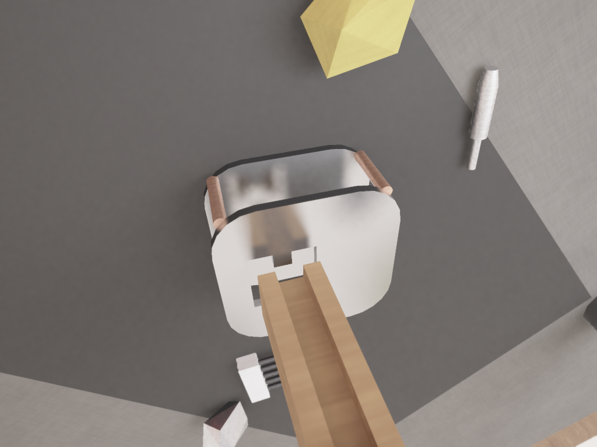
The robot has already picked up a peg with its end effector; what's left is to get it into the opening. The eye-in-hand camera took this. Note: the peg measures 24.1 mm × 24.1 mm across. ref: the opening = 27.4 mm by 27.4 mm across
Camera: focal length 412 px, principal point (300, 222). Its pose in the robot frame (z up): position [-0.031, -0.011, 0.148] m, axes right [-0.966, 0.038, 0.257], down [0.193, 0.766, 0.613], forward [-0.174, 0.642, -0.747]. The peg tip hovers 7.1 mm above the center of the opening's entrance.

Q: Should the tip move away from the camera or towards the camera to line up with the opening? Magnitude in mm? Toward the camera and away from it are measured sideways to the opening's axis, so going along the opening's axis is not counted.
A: 1 mm away
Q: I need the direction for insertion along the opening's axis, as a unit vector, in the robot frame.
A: [0.00, 0.00, -1.00]
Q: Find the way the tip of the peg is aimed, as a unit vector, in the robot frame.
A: [0.03, -0.03, -1.00]
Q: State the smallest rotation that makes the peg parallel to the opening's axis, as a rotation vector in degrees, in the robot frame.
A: [2, 2, 0]
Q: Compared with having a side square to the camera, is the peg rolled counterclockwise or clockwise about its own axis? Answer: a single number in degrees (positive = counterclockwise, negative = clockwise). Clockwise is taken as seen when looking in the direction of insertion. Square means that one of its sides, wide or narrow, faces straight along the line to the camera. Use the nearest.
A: -10
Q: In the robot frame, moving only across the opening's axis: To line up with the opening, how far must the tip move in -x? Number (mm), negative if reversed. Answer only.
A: -1
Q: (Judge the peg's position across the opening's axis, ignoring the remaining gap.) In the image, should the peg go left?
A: Yes
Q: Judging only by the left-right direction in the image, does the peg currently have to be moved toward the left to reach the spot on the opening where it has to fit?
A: Yes
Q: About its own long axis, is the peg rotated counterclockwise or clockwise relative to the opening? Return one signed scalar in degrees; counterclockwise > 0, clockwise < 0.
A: -1
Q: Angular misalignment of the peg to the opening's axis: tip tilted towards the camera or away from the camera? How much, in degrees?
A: 2 deg towards
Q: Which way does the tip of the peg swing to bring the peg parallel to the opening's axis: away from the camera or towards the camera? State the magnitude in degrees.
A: 2 deg away
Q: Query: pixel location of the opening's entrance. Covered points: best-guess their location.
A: (284, 277)
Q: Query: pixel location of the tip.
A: (290, 289)
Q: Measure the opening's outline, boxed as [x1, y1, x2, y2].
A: [247, 248, 317, 305]
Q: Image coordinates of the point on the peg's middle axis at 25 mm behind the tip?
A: (309, 343)
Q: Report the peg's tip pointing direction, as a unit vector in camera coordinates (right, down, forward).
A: [-0.29, -0.63, 0.72]
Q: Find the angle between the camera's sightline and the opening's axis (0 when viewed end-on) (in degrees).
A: 48
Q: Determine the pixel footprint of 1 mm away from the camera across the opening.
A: 1.7
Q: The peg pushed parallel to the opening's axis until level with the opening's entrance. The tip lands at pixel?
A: (286, 276)
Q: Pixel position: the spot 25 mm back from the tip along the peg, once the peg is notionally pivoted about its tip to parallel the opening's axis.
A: (307, 342)
